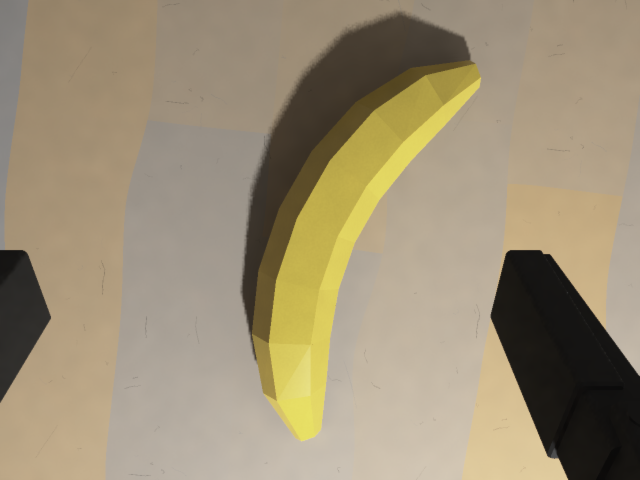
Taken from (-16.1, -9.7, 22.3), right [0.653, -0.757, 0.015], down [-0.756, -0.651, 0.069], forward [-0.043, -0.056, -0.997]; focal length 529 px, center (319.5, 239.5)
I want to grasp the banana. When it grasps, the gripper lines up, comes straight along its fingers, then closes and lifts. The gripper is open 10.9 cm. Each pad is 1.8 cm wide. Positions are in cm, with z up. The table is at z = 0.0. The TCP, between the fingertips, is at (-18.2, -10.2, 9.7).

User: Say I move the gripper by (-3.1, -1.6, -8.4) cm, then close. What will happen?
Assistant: It's held firmly, and lifts cleanly.

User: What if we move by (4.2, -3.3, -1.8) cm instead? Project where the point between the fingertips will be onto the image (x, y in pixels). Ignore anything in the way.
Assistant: (467, 238)

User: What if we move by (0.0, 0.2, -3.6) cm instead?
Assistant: (274, 263)

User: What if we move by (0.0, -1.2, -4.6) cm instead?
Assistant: (309, 288)

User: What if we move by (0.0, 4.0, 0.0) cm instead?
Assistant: (141, 176)

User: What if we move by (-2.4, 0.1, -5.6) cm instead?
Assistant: (235, 311)

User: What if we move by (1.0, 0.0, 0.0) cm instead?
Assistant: (296, 255)

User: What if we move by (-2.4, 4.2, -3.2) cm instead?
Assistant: (117, 238)

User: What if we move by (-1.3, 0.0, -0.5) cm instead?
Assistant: (238, 320)
